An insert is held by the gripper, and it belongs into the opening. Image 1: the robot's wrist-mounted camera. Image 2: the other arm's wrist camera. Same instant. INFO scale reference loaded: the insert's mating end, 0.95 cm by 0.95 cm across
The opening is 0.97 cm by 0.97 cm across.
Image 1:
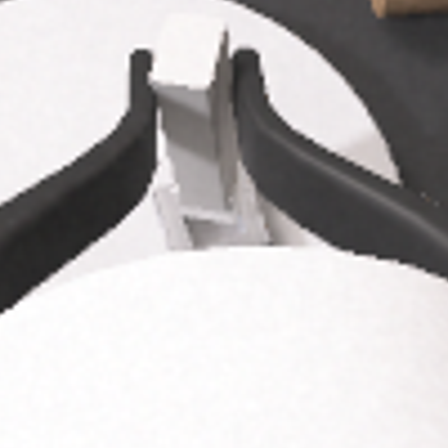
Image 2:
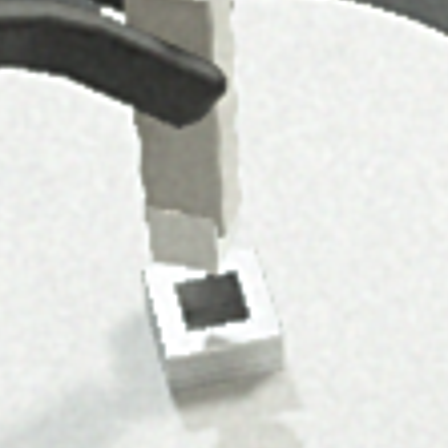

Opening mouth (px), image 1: (211, 215)
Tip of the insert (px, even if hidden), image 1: (213, 194)
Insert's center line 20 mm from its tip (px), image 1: (204, 139)
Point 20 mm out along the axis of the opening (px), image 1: (210, 162)
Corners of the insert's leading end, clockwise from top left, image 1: (193, 165), (245, 173), (235, 224), (181, 215)
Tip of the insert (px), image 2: (196, 246)
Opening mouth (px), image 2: (211, 301)
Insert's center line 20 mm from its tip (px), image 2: (188, 136)
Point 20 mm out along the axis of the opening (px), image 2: (207, 205)
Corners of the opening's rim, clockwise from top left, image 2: (170, 281), (237, 268), (253, 320), (185, 334)
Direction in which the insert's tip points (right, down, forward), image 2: [0.03, 0.70, 0.71]
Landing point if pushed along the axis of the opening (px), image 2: (199, 302)
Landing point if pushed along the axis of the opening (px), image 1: (214, 225)

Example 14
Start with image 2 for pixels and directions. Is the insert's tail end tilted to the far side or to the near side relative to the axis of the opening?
Far side

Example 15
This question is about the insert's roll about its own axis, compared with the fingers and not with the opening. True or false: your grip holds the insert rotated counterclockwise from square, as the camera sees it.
False

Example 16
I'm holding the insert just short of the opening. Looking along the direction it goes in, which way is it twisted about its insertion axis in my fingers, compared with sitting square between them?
Clockwise

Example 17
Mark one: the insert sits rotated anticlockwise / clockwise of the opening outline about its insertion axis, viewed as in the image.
clockwise

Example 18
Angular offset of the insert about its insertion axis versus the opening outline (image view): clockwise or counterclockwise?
clockwise

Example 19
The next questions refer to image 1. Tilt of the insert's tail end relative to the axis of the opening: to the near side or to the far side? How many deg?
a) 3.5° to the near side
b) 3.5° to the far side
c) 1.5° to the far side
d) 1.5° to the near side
d

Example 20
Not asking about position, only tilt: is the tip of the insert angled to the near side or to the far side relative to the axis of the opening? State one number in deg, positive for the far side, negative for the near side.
1.5

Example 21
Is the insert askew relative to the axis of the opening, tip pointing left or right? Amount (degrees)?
4.0° right

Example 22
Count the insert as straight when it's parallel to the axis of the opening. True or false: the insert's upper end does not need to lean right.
false
